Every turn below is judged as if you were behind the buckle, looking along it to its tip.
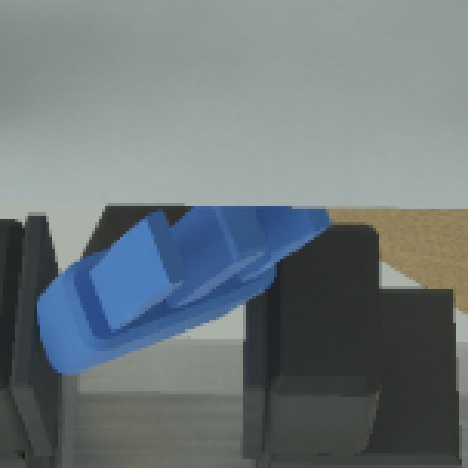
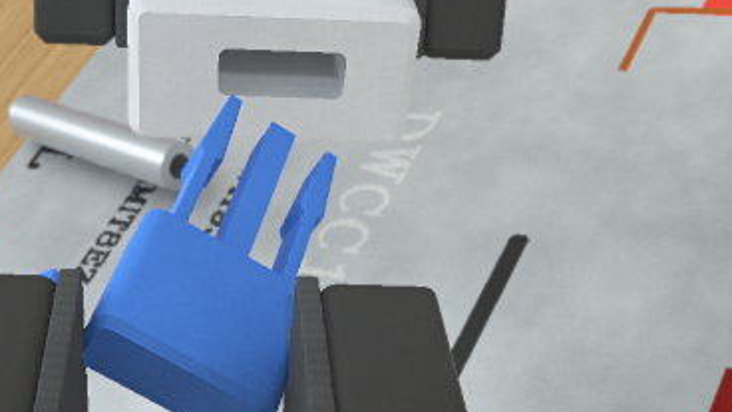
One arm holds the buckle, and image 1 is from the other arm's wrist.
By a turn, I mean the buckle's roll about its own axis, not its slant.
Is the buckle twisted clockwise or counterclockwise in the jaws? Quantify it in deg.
23 degrees clockwise
